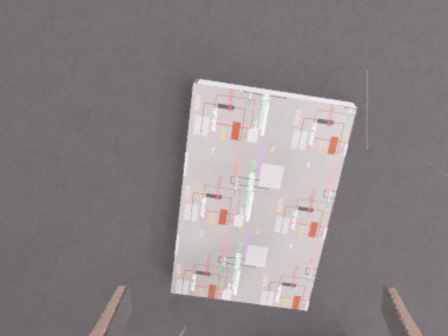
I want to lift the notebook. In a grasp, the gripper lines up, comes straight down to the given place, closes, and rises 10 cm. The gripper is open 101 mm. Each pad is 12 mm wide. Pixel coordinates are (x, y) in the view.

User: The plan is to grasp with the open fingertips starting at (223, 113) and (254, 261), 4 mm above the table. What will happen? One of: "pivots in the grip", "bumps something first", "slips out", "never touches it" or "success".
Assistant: bumps something first
